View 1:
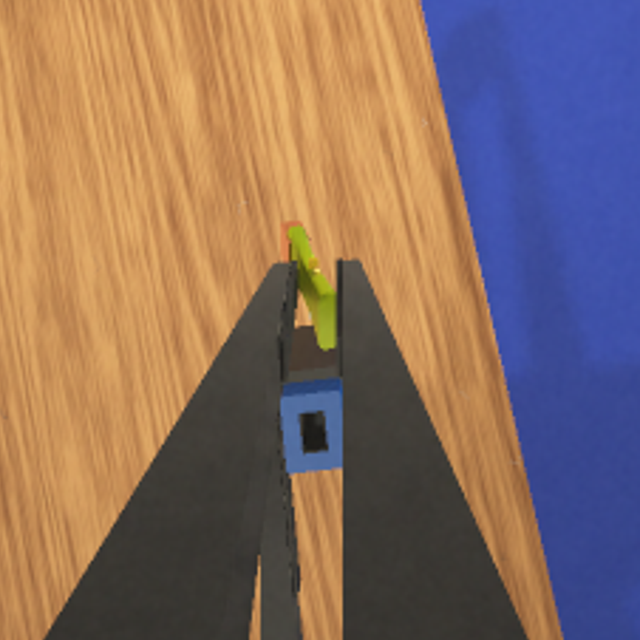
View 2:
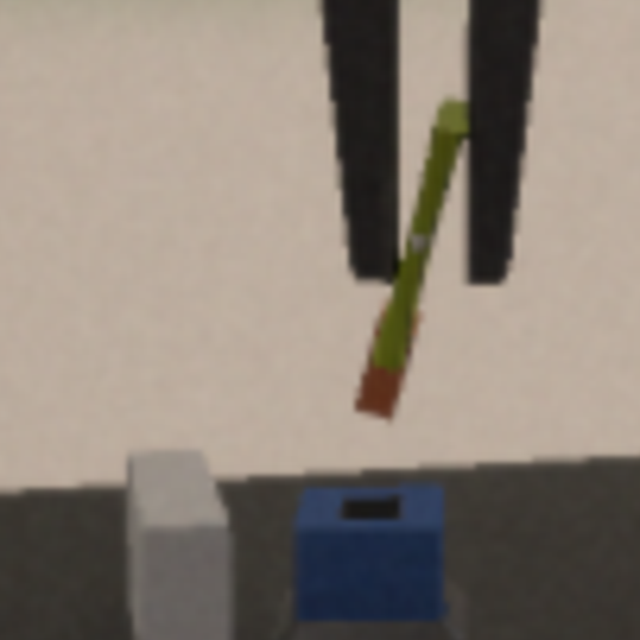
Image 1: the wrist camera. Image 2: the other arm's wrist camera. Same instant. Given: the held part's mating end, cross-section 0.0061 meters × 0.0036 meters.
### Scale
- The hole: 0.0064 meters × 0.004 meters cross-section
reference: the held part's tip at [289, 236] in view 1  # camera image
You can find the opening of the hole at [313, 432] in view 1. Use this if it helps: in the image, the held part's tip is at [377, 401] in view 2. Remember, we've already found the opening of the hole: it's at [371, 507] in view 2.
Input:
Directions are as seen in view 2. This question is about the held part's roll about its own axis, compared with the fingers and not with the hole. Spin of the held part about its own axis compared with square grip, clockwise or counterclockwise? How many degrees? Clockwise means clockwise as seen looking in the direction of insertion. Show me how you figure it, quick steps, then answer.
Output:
Across its tip, its midline runs from [358, 396] to [396, 407]
Square in the fingers, that would run from [358, 396] to [396, 406]
So it's rolled about 2° clockwise
Final answer: 2 deg clockwise

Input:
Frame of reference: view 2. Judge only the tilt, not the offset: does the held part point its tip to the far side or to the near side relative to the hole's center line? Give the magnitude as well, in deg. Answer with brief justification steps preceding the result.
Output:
If it were straight, the held part would be seen about 79° from end-on
It's seen about 63° from end-on
Its back end leans 79 - 63 = 16° to the near side, so its tip points to the far side
Final answer: 16 deg to the far side

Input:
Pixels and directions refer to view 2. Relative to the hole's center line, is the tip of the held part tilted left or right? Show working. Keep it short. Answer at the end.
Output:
Tip at [377, 401]
20 mm back along its center line: [430, 204]
If it were straight, that would be at [375, 183]
The difference has a component of 53.6 px right
At about 11.13 px/mm, that's 53.6 / 11.13 = 4.8 mm
Its back end leans asin(4.8 / 20) = 14° that way, so its tip points left
Final answer: left

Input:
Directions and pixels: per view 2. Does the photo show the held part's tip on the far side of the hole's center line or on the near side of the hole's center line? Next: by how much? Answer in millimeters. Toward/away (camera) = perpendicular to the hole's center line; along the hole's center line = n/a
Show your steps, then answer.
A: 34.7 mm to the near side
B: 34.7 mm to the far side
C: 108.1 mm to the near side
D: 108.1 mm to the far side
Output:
View 2: tip at [377, 401], hole at [371, 507]
View 1: tip at [289, 236], hole at [313, 432]
Let g be the gap along the axis, d the offset away from view 2's camera, and s the offset to the right in view 2
s ≈ 0.6 mm
In view 2 it looks 9.4 mm out along the axis: 0.97 g + 0.23 d = 9.4
In view 1 it looks -30.5 mm out along the axis: 0.38 g - 0.89 d - 0.25 s = -30.5
Solving: g = 1.5 mm, d = 34.7 mm
Final answer: B
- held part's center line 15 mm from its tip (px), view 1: [308, 277]
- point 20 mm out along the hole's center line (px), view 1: [306, 485]
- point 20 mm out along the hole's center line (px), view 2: [369, 239]
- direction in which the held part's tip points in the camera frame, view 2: [-0.25, 0.92, 0.29]
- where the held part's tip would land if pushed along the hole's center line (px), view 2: [377, 416]
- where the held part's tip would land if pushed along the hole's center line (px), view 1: [290, 234]

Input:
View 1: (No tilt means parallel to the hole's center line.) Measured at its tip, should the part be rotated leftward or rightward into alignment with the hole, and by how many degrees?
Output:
Rightward, 19°

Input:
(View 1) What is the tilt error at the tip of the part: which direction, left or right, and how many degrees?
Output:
Left, 19°
